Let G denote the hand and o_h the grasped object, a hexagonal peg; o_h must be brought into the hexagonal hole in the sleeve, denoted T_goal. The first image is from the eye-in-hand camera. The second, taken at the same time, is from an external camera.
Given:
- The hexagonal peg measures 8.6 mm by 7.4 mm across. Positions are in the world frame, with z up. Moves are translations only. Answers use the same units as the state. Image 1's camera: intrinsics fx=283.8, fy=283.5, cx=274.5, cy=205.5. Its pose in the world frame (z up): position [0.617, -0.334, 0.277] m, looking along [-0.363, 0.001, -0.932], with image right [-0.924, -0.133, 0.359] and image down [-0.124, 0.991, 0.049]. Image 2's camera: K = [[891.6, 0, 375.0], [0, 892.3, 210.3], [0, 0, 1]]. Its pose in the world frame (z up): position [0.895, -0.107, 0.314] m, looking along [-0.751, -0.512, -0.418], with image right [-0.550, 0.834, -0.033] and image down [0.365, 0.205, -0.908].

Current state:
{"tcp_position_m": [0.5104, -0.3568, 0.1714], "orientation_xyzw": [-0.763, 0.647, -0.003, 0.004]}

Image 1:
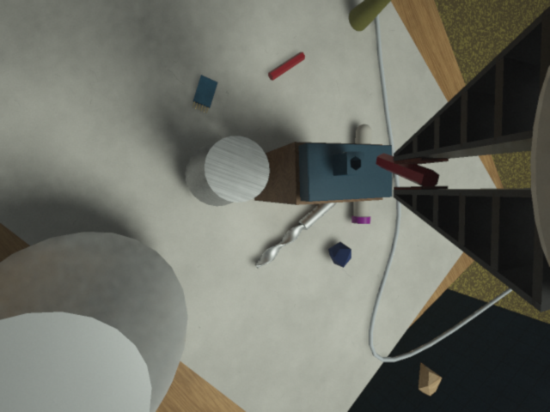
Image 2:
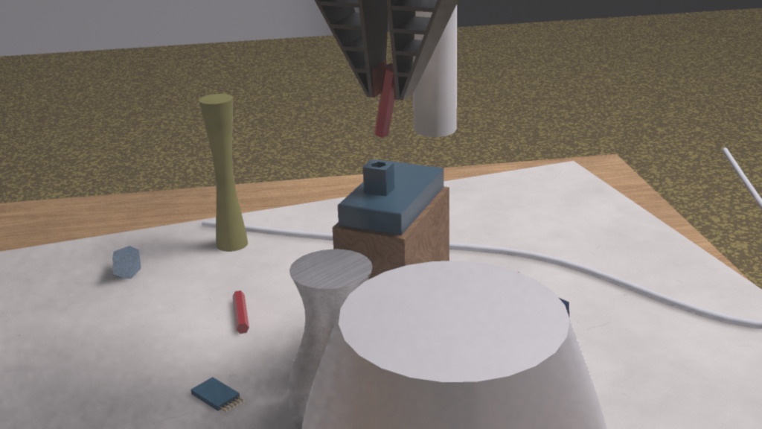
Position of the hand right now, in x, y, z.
[0.5104, -0.3568, 0.1714]
